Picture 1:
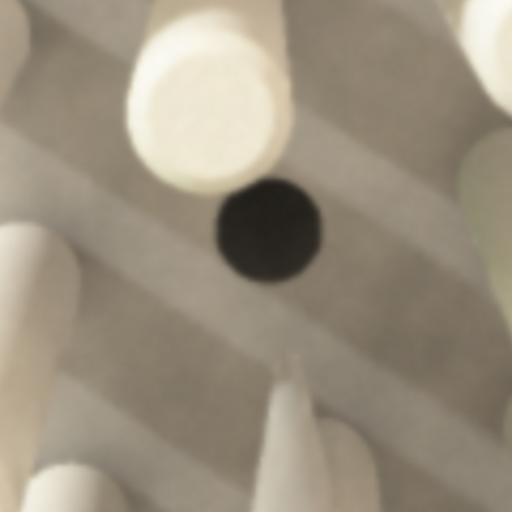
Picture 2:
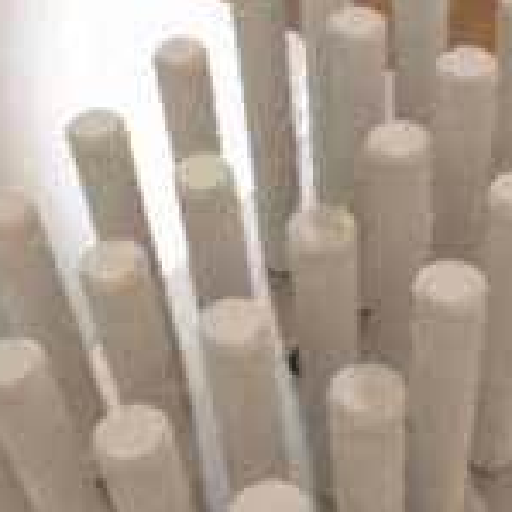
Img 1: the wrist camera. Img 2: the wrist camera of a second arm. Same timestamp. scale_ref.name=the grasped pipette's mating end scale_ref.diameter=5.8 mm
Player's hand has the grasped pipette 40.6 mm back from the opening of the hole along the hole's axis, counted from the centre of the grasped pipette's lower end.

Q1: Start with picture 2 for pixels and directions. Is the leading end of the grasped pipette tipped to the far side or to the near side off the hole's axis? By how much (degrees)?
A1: 0°
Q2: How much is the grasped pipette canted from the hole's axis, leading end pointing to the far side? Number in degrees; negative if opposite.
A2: 0
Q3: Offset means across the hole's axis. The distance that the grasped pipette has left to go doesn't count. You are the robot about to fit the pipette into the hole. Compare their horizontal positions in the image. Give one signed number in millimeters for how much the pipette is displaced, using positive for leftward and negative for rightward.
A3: -0.8 mm
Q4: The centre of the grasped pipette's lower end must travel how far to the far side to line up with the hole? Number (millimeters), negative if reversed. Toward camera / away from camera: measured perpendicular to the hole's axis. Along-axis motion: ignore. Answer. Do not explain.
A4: 0.4
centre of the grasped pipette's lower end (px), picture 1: (287, 355)
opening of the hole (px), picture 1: (268, 230)
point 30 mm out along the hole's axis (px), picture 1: (272, 321)
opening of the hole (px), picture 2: (308, 361)
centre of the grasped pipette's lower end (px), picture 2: (299, 201)
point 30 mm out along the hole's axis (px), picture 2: (298, 247)
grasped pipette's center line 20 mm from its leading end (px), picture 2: (290, 96)
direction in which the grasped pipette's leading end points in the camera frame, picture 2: [0.04, 0.59, 0.81]
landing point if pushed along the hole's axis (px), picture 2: (313, 362)
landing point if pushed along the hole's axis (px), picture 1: (280, 225)
